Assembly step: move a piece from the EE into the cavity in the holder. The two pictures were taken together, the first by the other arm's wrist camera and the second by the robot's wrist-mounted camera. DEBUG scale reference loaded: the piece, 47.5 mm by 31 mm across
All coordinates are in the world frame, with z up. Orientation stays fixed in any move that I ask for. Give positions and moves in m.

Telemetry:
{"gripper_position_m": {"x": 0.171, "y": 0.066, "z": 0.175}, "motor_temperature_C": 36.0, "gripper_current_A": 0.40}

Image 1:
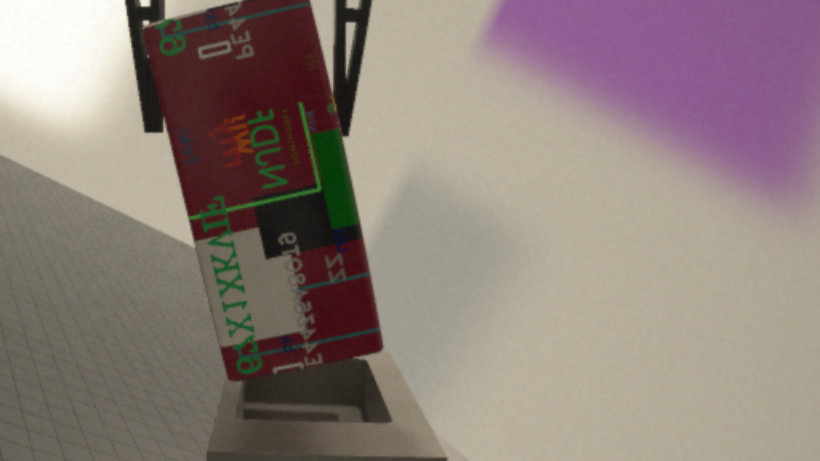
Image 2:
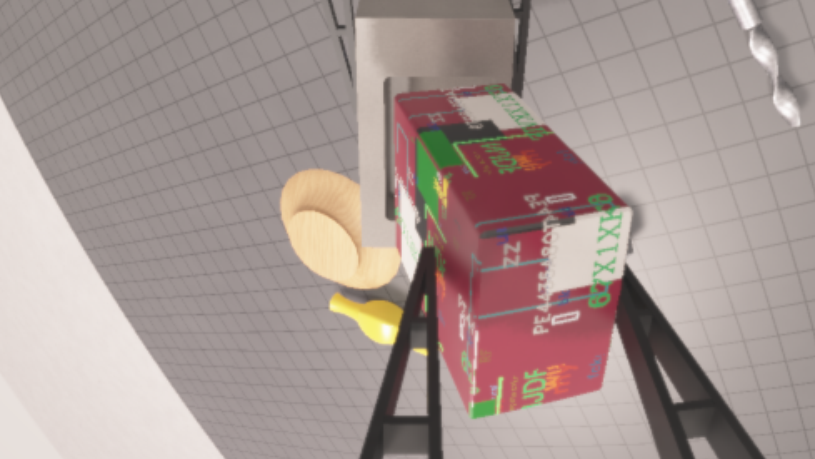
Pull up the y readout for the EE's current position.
0.066
